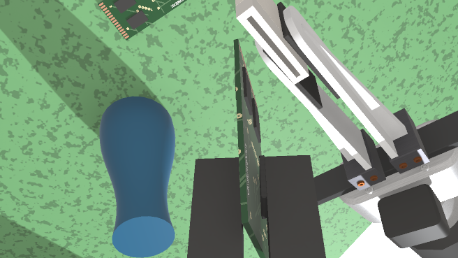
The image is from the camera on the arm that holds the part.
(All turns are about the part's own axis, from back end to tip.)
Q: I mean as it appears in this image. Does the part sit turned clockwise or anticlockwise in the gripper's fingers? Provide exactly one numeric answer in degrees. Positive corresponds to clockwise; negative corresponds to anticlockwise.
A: -11
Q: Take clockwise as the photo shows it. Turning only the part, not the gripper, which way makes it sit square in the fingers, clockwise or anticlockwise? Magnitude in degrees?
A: Clockwise, 11°
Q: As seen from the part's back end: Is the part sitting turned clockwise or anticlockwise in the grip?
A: Anticlockwise
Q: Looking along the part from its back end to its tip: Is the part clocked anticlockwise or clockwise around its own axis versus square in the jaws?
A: Anticlockwise
